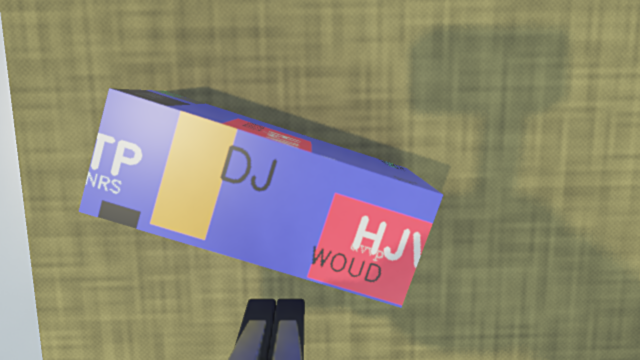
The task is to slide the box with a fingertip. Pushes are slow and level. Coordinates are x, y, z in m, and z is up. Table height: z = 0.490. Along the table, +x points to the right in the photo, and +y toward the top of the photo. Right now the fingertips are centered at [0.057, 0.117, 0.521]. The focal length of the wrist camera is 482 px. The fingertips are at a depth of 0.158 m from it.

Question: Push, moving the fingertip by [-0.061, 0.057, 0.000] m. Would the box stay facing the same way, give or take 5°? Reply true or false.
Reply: false

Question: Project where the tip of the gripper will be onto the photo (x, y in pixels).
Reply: [72, 134]

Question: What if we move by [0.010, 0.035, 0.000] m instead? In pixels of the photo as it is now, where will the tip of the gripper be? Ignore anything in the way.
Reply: [306, 204]

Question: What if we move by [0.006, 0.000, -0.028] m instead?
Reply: [297, 277]

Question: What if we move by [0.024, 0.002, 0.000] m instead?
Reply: [349, 303]
